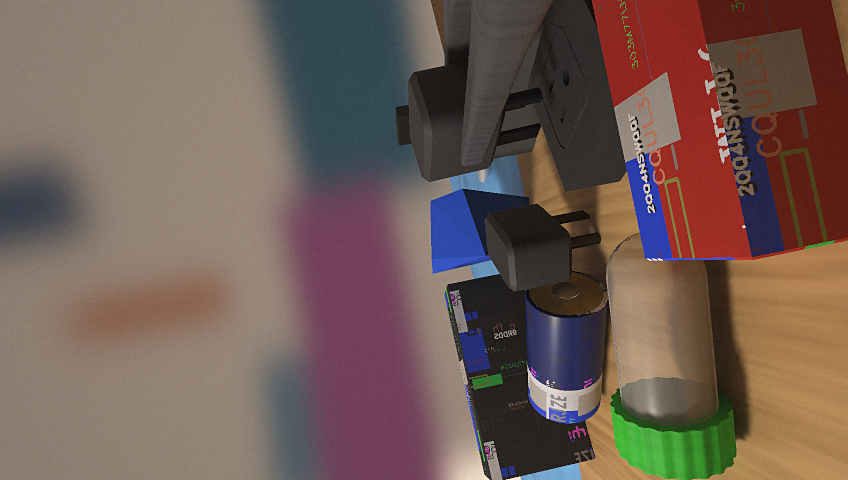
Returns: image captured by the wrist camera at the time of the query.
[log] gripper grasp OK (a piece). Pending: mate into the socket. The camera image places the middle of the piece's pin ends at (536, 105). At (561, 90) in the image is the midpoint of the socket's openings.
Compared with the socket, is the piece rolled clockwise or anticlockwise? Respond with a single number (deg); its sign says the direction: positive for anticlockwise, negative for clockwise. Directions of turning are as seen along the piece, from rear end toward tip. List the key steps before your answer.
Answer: Across its tip, its midline runs from (529, 88) to (543, 122)
Matched to the socket, that would run from (528, 89) to (543, 122)
So it's rolled about 2° clockwise
So: -2
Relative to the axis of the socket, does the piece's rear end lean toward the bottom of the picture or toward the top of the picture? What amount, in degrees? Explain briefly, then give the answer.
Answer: Tip at (536, 105)
30 mm back along its center line: (450, 124)
If it were straight, that would be at (448, 120)
The difference has a component of 4.1 px toward the bottom of the picture
At about 3.1 px/mm, that's 4.1 / 3.1 = 1.3 mm
Its rear end leans asin(1.3 / 30) = 2° that way, so its tip points toward the top of the picture
So: 2 degrees down
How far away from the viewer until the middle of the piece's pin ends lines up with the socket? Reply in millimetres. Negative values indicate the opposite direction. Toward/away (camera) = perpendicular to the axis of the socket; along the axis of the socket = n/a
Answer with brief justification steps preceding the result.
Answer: Tip at (536, 105), socket at (561, 90)
Gap along the axis ≈ 7.5 mm
Pushed straight in, it lands at (557, 101)
Its miss has a component of 5.2 px away from the viewer
Scale that way ≈ 1.15 px/mm
Offset = 5.2 / 1.15 = 4.5 mm
So: -4.5
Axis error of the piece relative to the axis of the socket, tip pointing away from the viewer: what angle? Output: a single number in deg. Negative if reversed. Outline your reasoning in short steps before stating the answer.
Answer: If it were straight, the piece would be seen about 71° from end-on
It's seen about 69° from end-on
Its rear end leans 71 - 69 = 2° toward the viewer, so its tip points away from the viewer
So: 2
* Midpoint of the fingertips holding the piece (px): (462, 127)
